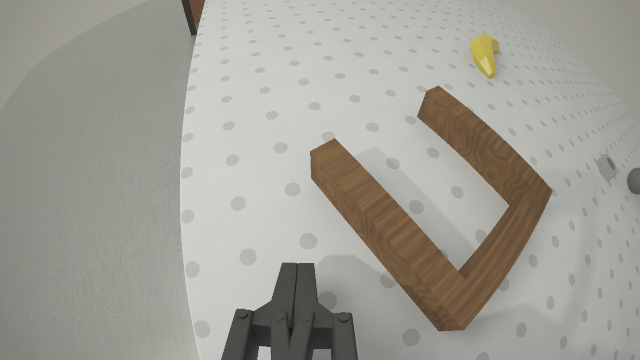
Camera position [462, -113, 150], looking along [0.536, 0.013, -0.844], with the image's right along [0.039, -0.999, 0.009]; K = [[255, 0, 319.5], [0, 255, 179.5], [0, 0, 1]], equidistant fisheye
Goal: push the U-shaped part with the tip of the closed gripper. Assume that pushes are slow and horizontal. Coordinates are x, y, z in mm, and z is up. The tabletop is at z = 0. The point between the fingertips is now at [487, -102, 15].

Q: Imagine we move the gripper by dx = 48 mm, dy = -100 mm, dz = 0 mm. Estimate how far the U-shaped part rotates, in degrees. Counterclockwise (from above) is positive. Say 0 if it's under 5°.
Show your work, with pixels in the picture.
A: The push goes from [298, 275] to [456, 200].
In the picture, it goes mostly right.
The center of mass is at [462, 201].
The push's line passes through the center of mass.
Pushing right, through the center of mass, slides it with almost no turn.
Answer: 0

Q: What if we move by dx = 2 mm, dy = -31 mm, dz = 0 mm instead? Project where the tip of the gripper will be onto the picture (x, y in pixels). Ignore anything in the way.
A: [357, 274]

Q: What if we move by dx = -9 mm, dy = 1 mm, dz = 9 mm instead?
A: [293, 288]
